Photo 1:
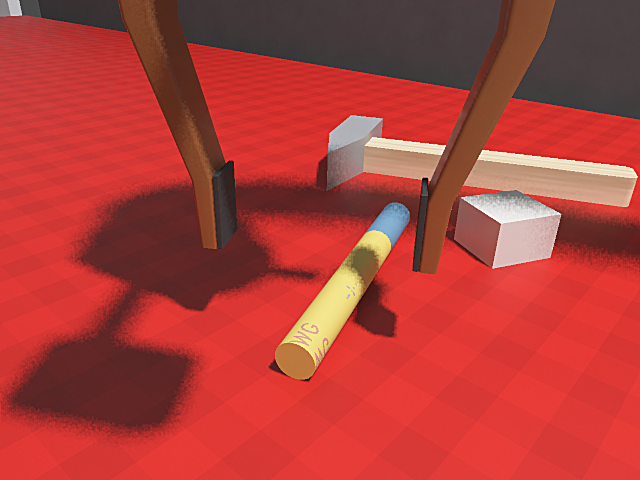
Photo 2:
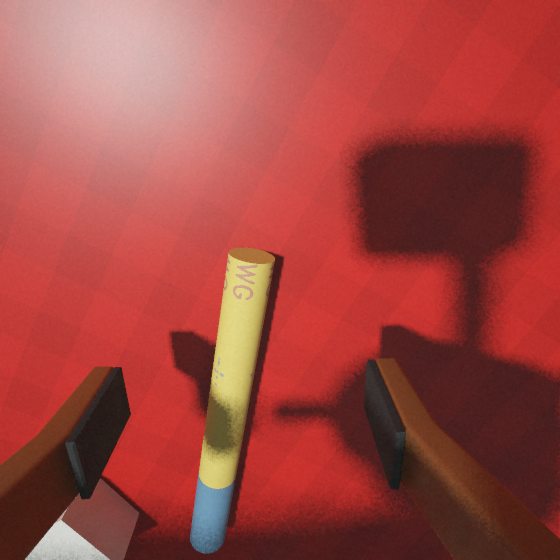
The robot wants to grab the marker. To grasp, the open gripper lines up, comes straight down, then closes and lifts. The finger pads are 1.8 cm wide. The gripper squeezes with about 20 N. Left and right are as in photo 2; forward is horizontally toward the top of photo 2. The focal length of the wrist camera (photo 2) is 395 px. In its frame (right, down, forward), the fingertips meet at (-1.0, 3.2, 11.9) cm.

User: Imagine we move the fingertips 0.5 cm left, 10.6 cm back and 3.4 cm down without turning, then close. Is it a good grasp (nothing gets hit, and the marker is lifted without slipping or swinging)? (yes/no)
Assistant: yes

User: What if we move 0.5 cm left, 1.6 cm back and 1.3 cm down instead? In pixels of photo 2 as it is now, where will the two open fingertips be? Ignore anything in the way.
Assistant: (132, 404) and (338, 398)

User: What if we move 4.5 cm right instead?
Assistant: (276, 388) and (512, 381)

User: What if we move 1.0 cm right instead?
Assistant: (161, 390) and (398, 383)

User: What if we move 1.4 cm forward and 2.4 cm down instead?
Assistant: (144, 313) and (353, 307)

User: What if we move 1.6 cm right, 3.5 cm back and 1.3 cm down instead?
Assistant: (196, 446) and (392, 440)

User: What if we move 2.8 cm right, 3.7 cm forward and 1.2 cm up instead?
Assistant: (205, 292) and (504, 284)
